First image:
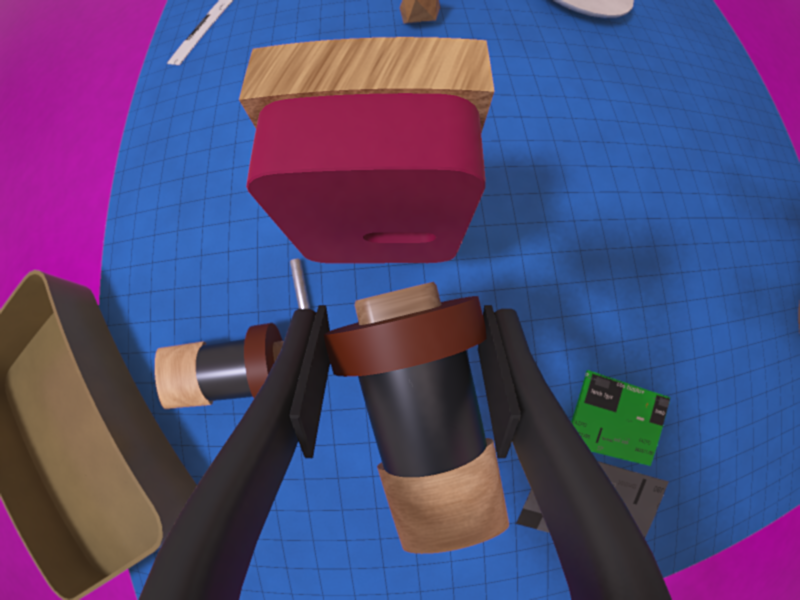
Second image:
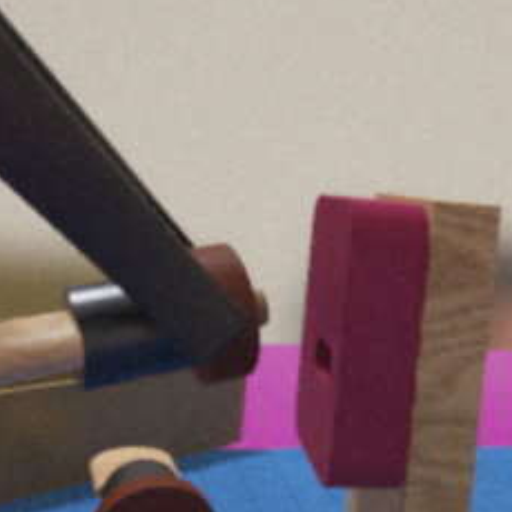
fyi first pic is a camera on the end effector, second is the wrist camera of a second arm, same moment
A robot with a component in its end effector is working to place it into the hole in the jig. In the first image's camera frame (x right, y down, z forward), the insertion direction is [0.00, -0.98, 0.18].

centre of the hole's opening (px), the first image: [399, 237]
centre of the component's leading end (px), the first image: [394, 291]
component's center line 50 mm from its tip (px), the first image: [435, 456]
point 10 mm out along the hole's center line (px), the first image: [399, 267]
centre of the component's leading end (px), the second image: [255, 304]
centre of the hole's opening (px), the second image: [322, 360]
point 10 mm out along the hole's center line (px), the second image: [288, 358]
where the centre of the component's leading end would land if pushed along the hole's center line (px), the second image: [326, 308]
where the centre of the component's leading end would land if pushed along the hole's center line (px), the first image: [394, 221]
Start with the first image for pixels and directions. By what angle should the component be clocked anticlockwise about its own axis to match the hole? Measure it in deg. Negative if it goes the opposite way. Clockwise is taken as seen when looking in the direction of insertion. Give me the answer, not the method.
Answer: -2.5
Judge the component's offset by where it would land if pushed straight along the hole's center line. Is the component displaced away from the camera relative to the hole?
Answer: No
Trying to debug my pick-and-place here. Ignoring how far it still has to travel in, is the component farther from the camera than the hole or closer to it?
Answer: Closer
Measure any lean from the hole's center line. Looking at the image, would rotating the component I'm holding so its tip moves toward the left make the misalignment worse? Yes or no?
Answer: Yes
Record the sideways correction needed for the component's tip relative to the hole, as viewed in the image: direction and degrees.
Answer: Right, 13.9°
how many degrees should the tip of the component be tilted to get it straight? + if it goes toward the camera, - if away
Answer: -11.3°
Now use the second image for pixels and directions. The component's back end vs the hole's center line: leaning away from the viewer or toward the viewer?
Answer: toward
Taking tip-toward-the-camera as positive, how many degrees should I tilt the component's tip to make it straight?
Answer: 11.6 degrees
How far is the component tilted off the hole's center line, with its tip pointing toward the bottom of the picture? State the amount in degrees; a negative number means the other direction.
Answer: -13.7
